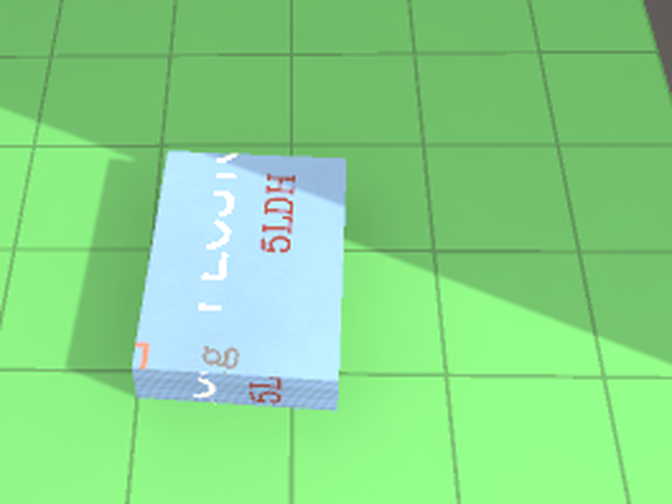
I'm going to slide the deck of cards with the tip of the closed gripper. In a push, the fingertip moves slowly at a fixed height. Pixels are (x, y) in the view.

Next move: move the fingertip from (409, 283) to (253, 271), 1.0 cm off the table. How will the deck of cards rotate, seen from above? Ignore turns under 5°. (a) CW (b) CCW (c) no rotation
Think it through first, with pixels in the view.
In the view, it goes mostly left.
The center of mass is at (247, 272).
The push's line passes through the center of mass.
Pushing left, through the center of mass, slides it with almost no turn.
Answer: c
